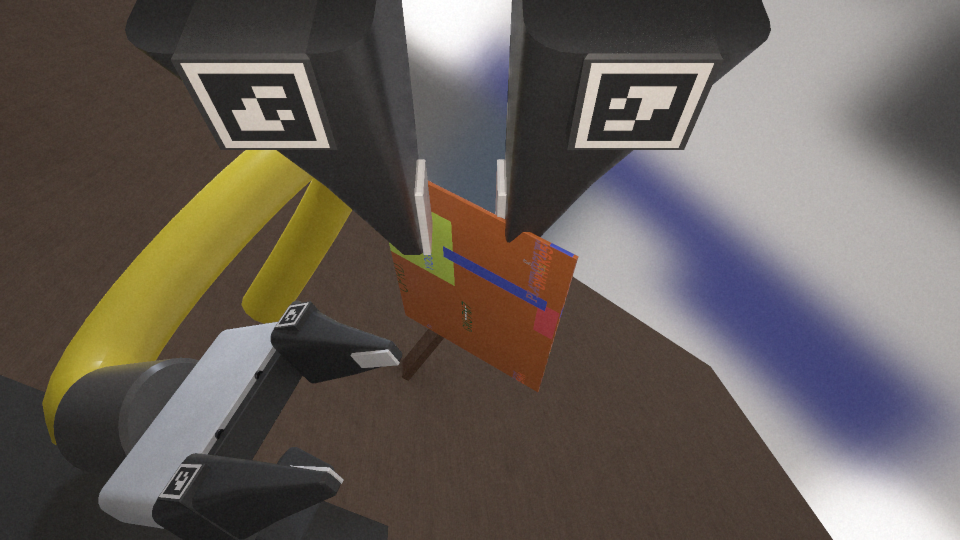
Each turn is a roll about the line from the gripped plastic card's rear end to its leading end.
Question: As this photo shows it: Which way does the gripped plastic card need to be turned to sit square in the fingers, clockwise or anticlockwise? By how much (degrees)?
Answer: 32 deg anticlockwise
